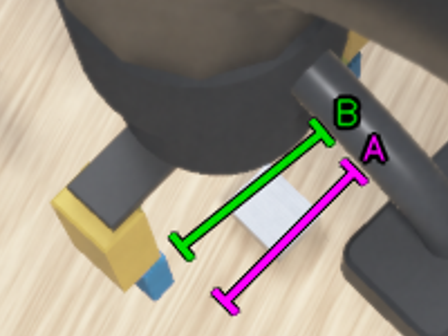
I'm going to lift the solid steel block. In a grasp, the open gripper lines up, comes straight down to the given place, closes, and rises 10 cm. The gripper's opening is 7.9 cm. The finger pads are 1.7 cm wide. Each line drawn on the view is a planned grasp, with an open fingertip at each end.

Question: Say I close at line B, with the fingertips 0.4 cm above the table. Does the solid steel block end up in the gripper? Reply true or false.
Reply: true
